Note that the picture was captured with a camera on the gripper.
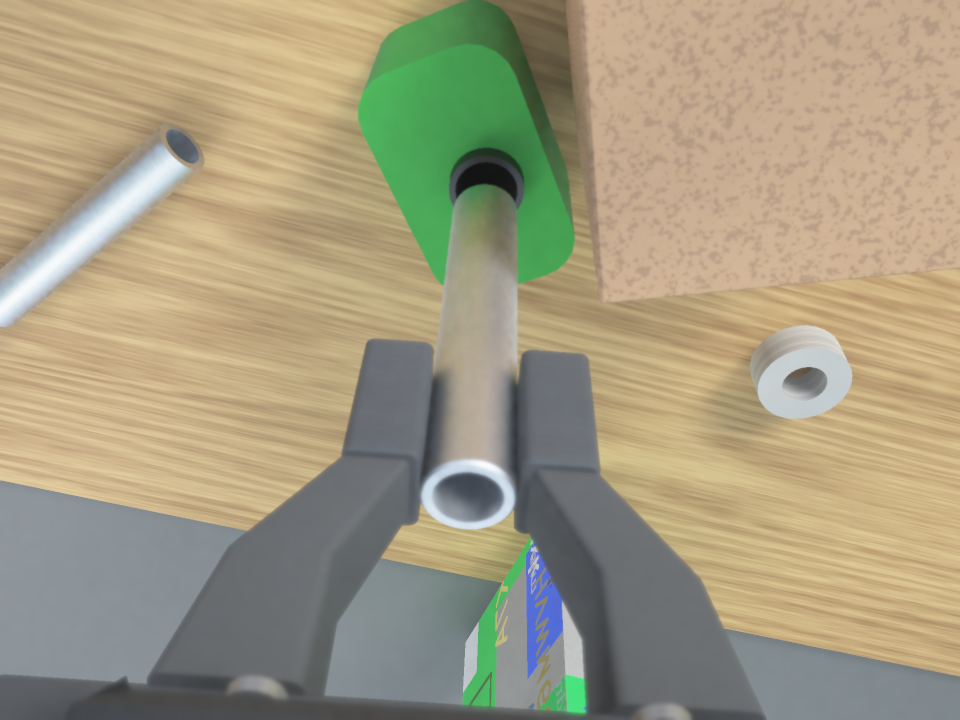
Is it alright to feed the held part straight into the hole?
Yes. It's lined up and straight, so push it straight in.

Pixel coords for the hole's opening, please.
x=486, y=191

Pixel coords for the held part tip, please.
x=485, y=213

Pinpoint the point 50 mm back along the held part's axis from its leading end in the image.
x=475, y=371

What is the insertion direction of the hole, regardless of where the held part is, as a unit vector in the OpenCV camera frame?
[0.03, -0.61, 0.79]

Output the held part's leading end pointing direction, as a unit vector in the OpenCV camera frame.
[0.03, -0.61, 0.79]

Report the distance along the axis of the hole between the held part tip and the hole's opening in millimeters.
10 mm

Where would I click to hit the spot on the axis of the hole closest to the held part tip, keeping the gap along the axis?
x=485, y=213

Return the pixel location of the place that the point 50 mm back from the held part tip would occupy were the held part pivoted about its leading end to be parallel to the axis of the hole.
x=476, y=372

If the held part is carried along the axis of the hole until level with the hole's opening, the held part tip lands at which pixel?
x=486, y=191

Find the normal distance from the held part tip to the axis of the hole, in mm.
0 mm
